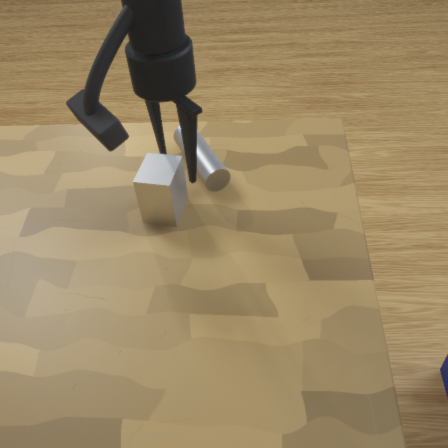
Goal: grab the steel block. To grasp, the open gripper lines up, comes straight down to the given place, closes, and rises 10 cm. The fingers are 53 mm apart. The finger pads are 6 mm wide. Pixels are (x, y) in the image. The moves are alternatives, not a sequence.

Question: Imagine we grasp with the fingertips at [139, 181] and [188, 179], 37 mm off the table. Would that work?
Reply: Yes.

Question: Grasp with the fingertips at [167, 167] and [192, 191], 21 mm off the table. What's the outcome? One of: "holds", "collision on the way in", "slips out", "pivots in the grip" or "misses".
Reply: slips out

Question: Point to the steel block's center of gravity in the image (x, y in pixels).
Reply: [162, 190]

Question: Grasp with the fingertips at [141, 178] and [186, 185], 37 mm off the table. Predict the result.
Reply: It's held firmly, and lifts cleanly.

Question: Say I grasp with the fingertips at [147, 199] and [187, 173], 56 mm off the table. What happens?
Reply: It slips out as the fingers close.

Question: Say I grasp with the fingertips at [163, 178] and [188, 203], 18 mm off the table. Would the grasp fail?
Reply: Yes.

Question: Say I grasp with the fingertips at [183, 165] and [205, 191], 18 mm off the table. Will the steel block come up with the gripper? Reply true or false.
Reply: false

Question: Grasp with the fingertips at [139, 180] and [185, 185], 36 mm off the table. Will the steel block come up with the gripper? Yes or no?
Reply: Yes

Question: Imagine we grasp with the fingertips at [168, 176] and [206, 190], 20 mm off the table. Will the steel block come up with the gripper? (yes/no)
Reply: no

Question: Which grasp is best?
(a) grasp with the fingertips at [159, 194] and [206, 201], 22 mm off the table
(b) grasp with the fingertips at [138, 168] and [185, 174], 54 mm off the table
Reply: (b)
